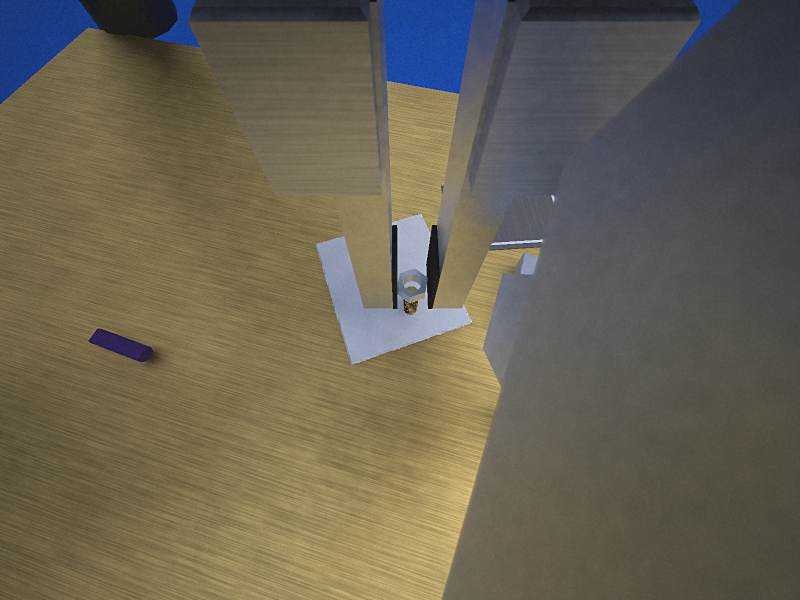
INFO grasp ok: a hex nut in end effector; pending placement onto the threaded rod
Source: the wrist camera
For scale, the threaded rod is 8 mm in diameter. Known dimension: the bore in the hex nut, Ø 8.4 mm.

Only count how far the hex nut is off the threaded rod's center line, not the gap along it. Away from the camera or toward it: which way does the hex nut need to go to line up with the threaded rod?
away
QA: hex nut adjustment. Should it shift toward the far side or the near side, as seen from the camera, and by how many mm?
Far side, 4.2 mm
